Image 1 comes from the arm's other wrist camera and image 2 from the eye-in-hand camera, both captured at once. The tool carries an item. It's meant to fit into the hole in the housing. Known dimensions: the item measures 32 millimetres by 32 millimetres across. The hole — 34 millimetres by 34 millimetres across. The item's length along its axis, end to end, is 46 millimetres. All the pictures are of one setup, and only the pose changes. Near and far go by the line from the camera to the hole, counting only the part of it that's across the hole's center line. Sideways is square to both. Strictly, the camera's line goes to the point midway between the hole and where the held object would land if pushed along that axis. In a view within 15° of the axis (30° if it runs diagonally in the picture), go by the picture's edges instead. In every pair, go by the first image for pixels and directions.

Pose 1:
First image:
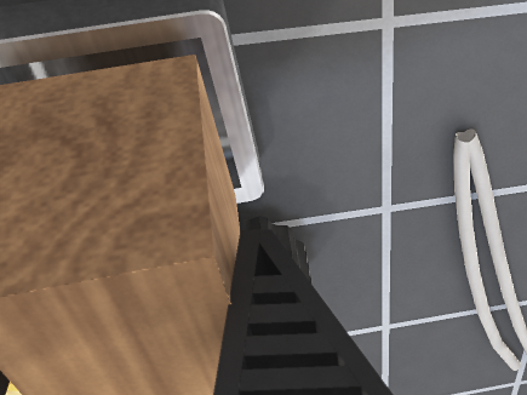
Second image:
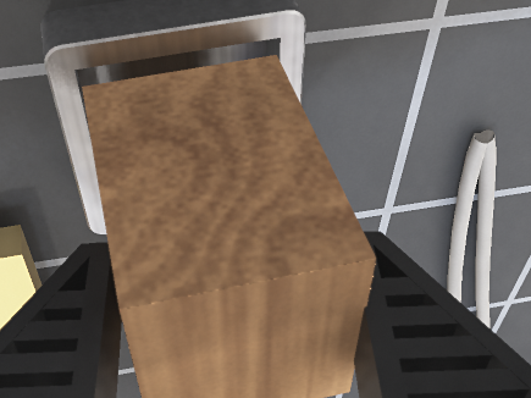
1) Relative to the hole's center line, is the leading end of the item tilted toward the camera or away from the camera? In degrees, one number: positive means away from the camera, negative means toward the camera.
1
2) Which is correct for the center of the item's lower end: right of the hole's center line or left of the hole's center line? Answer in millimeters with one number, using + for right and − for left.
-0.2
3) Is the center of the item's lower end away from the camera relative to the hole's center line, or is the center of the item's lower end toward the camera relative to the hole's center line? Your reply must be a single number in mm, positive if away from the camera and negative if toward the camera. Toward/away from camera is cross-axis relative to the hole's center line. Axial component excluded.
0.4
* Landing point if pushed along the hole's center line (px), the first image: x=128, y=137
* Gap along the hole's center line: 2.9 mm

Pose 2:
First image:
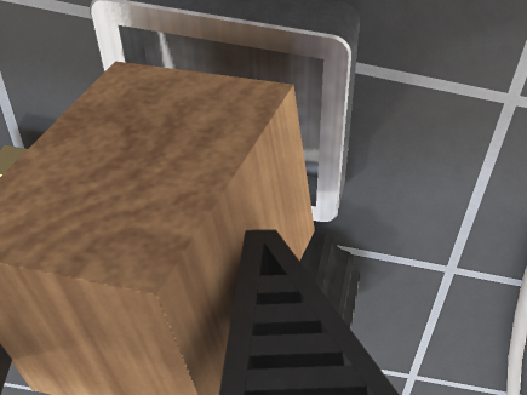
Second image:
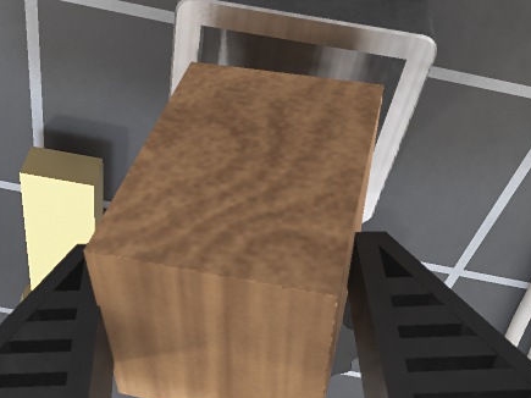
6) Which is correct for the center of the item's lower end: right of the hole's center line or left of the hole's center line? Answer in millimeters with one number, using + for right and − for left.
0.8
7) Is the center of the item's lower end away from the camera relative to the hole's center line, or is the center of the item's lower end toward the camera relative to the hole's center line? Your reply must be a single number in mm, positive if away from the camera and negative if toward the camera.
2.1
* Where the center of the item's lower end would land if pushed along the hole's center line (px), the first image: x=228, y=135
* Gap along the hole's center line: 4.6 mm

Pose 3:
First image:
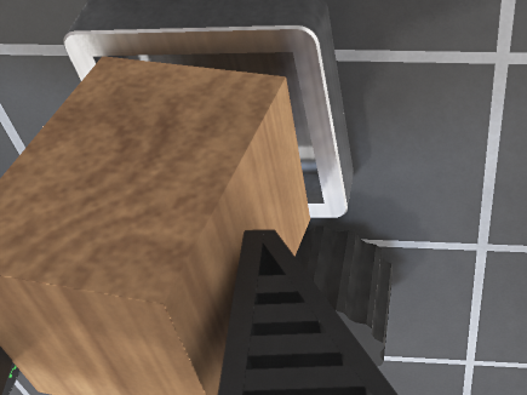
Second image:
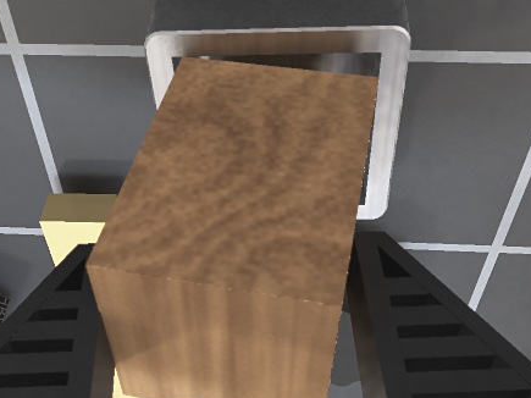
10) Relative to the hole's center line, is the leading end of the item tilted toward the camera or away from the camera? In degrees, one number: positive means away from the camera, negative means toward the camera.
-4
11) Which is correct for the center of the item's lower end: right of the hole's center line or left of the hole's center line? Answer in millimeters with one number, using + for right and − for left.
-0.2
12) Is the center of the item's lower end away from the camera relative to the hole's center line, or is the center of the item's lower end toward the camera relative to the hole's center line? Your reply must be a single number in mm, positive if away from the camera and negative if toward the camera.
-0.4
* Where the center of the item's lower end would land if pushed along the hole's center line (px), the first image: x=217, y=134
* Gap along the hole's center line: 2.5 mm

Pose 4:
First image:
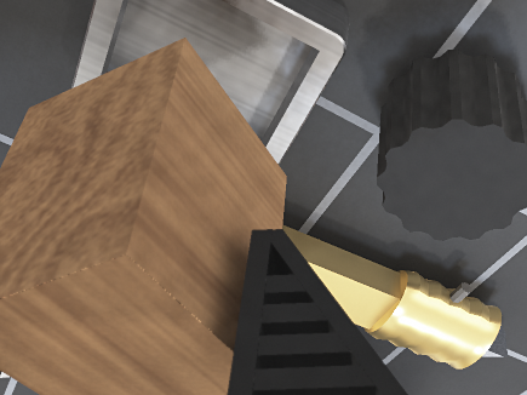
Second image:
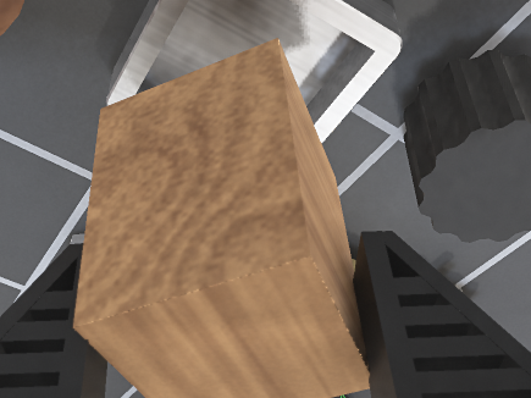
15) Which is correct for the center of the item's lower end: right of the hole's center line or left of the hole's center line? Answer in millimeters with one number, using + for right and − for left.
-2.1
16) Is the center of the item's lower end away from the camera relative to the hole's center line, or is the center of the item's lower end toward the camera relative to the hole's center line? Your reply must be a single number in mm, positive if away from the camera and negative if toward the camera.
4.5
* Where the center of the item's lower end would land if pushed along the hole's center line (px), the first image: x=184, y=91
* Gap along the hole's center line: 16.2 mm

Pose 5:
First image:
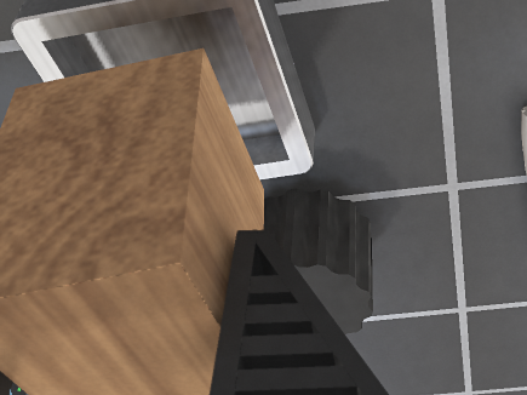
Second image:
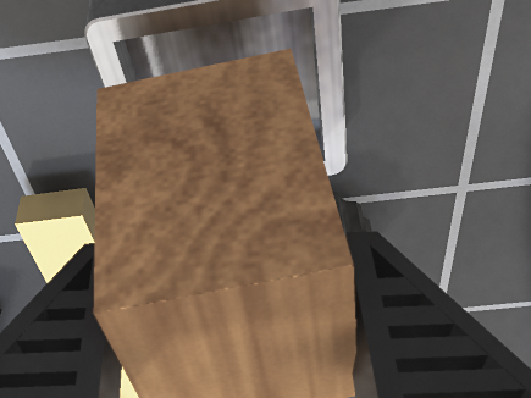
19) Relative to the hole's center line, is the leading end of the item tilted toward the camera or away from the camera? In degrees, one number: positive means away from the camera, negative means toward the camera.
3
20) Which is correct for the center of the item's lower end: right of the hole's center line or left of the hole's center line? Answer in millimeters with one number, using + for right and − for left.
-2.5
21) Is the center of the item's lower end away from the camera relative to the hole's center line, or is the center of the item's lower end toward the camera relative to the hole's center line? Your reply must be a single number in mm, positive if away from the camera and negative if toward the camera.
2.5
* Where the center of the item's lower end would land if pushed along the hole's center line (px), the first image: x=160, y=111
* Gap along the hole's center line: 9.1 mm

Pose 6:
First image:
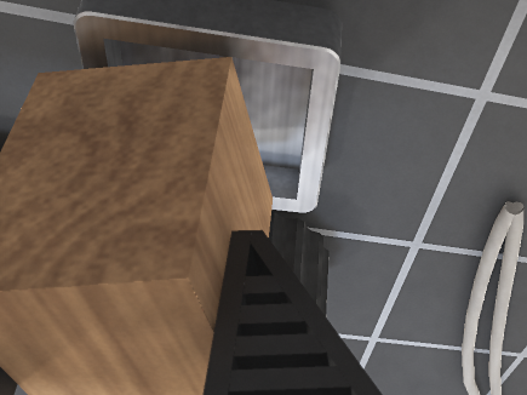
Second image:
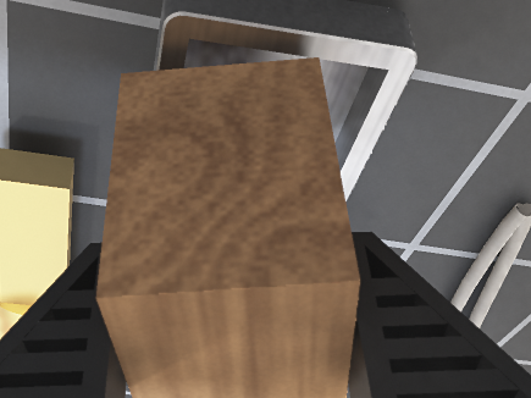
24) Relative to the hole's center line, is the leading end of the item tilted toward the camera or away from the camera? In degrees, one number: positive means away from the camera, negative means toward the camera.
4
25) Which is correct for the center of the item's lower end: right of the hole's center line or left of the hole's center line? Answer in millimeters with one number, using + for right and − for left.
-7.4
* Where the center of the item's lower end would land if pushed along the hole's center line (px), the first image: x=170, y=124
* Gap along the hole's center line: 4.4 mm
